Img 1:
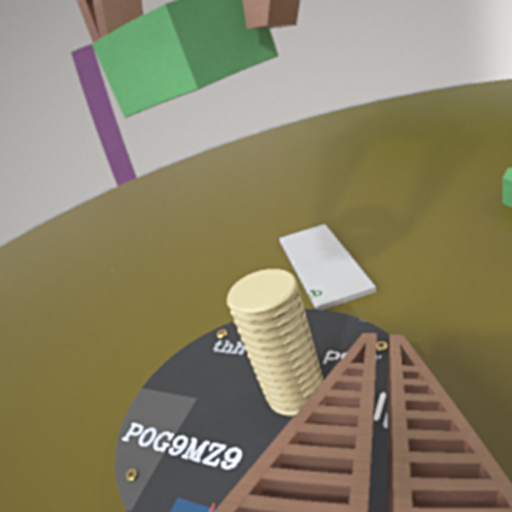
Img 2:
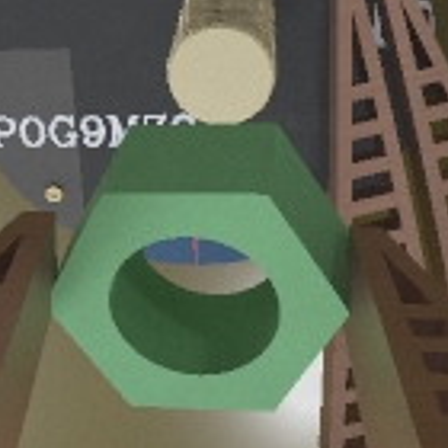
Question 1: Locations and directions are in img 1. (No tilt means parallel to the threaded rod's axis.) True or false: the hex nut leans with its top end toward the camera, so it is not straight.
True

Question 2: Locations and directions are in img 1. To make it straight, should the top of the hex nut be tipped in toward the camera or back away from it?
It should be tipped 2 degrees back away from the camera.

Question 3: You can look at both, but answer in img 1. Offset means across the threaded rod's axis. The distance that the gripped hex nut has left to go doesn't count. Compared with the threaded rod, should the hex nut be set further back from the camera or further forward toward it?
Further back

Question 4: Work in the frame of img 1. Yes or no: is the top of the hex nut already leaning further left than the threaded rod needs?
yes

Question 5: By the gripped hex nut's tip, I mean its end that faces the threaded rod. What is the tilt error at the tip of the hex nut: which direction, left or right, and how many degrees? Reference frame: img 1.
Right, 6°
